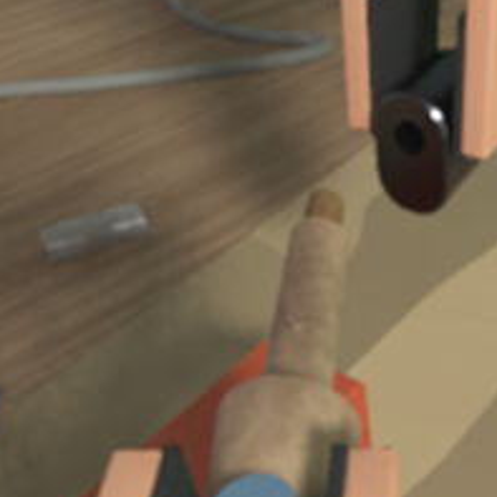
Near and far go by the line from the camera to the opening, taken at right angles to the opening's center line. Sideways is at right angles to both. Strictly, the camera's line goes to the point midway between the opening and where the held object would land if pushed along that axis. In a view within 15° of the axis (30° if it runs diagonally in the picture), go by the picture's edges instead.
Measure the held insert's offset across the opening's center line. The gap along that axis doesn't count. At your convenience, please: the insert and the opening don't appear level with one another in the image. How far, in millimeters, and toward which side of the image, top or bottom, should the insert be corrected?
Toward the bottom, 1.6 mm
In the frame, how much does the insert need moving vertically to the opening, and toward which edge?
1.6 mm, toward the bottom edge
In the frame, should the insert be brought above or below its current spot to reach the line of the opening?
Below
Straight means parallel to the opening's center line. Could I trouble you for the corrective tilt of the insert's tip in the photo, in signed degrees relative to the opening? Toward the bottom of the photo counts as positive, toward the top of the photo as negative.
+18°
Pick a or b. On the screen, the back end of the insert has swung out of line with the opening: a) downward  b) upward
a
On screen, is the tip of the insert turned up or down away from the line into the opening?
up
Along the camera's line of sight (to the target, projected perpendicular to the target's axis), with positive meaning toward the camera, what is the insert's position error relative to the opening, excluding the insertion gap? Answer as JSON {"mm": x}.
{"mm": 2.9}
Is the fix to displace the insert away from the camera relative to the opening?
Yes
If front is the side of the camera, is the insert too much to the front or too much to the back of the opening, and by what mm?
Too much to the front, 2.9 mm.
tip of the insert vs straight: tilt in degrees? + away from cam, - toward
+19°
